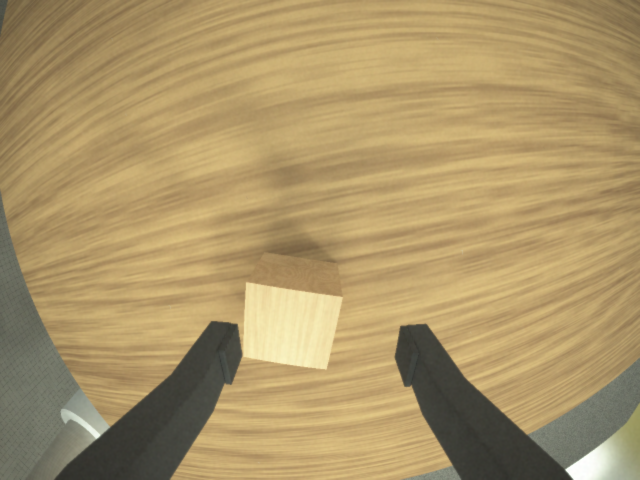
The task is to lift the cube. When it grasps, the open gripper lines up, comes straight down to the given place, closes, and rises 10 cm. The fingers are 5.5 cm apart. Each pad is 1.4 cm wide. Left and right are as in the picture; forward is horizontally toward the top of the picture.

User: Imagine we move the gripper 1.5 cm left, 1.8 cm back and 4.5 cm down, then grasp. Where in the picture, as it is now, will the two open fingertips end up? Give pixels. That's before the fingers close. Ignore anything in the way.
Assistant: [239, 316] and [344, 319]

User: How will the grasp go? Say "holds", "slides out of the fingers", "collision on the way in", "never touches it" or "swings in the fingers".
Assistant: holds

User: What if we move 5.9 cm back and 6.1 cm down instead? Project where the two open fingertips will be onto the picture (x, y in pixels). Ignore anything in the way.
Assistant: [276, 357] and [362, 359]

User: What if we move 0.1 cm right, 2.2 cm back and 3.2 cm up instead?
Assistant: [231, 450] and [409, 451]

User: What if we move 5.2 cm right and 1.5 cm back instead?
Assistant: [383, 371] and [503, 356]

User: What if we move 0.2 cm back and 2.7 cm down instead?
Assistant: [256, 308] and [381, 309]
